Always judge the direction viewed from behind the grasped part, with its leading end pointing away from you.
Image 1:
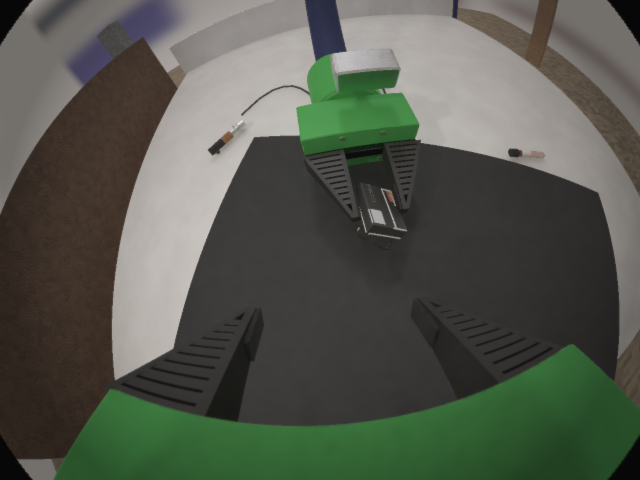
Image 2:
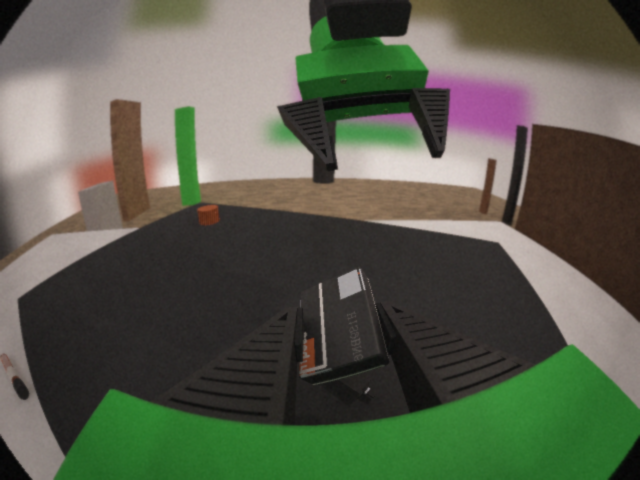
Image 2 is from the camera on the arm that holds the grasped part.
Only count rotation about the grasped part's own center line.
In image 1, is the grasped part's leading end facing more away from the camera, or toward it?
Toward
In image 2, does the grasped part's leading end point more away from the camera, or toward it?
Away
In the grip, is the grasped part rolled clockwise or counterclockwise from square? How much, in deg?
Counterclockwise, 30°
